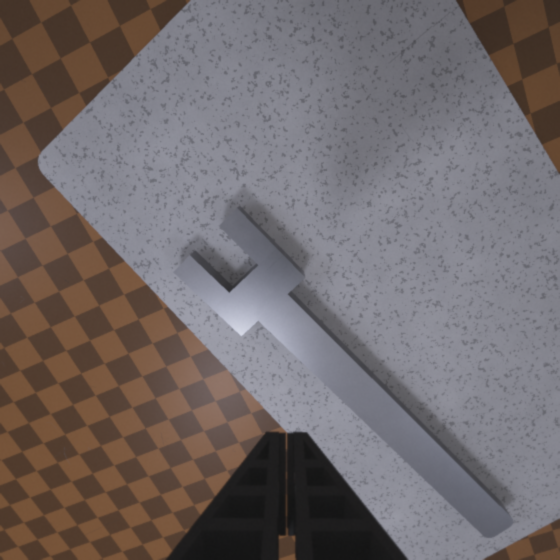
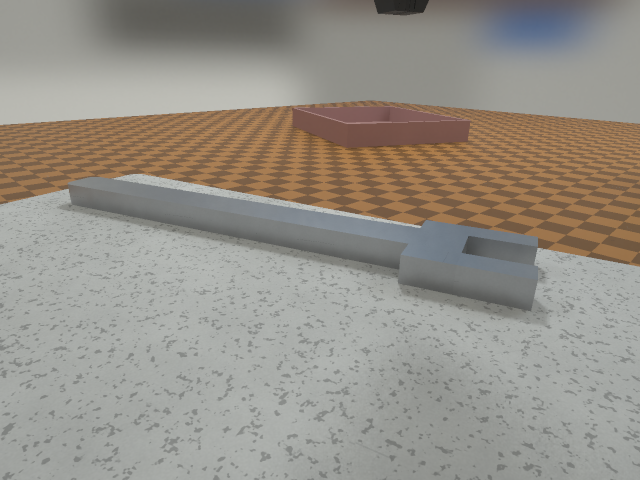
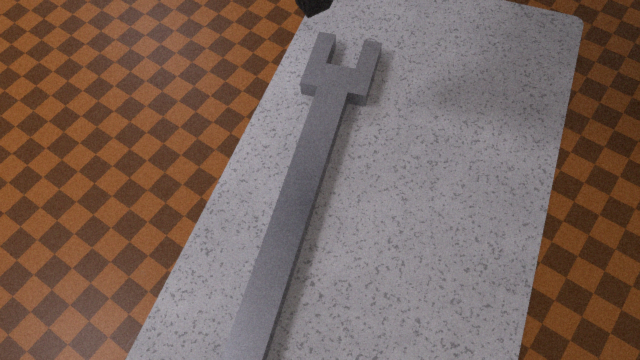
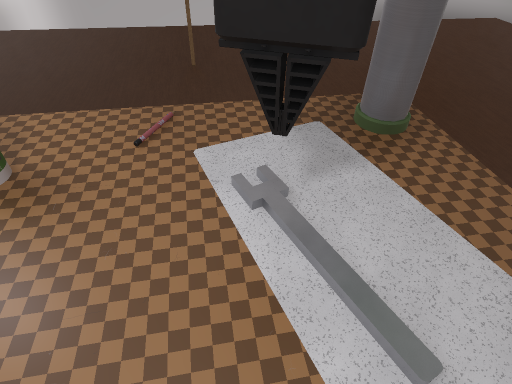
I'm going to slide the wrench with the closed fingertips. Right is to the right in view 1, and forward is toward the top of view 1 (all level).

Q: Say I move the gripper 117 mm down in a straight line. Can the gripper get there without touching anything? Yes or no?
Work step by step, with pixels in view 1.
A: Path of the gripper's tip: [286, 449] to [285, 320]
Height above the table: 111 mm to -6 mm
After 97 mm, a finger hits the wrench at [287, 344].
Answer: No
